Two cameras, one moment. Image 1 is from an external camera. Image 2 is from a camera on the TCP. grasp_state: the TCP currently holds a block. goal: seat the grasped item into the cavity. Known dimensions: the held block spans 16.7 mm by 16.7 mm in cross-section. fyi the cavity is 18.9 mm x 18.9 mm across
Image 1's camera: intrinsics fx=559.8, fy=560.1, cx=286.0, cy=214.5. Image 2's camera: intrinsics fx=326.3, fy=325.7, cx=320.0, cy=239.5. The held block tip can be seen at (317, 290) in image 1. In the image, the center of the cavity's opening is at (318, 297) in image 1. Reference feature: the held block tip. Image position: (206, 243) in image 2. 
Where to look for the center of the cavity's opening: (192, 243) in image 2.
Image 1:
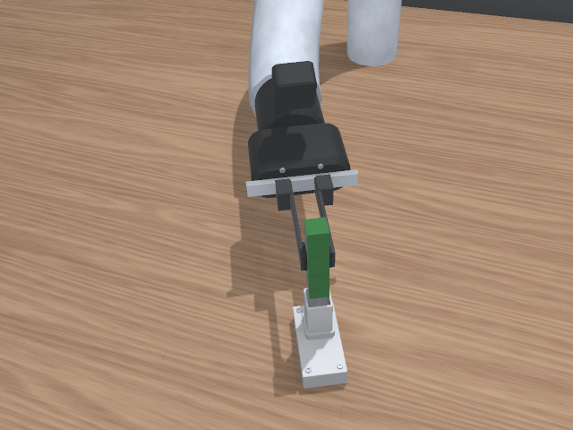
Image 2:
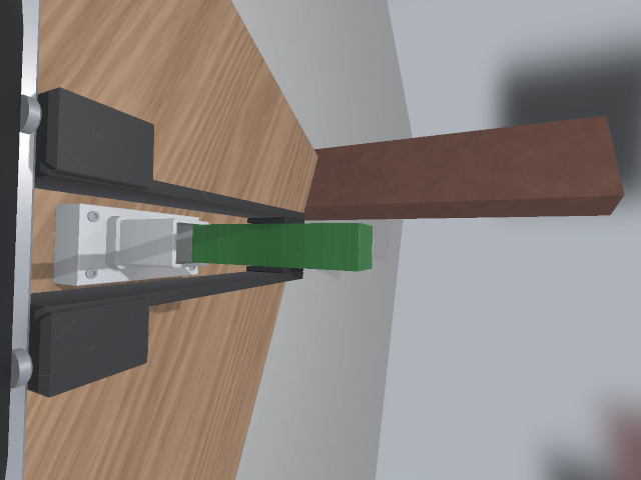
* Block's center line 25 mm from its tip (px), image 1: (317, 270)
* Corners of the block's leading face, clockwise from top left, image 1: (306, 283), (326, 281), (329, 296), (309, 299)
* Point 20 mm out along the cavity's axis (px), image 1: (317, 282)
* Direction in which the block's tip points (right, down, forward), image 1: [0.05, 0.71, 0.70]
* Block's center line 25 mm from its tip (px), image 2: (250, 244)
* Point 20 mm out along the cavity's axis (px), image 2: (225, 244)
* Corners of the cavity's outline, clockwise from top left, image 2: (177, 222), (207, 225), (206, 262), (175, 264)
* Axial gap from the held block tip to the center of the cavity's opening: 8.9 mm
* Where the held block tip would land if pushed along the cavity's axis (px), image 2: (191, 243)
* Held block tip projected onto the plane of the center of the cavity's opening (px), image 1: (317, 296)
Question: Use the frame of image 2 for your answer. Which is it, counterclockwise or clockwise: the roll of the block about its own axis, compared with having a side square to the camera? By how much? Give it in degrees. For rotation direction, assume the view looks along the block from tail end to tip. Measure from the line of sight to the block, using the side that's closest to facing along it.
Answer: 0.1° counterclockwise
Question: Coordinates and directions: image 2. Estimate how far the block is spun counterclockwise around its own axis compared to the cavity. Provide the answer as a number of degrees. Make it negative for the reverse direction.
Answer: 0.0
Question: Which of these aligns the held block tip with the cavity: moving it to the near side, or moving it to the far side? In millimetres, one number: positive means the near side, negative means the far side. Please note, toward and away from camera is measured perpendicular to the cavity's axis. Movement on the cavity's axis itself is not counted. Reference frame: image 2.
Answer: -0.6
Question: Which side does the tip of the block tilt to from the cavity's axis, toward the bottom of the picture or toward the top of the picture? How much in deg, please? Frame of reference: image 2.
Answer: 0.1° up
